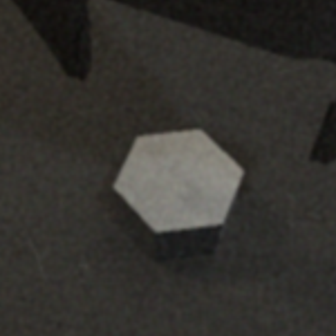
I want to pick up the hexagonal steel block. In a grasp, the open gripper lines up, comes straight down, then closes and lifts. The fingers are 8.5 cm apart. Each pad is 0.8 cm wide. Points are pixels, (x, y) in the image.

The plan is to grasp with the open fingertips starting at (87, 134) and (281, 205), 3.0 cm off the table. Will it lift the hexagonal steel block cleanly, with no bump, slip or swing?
No.
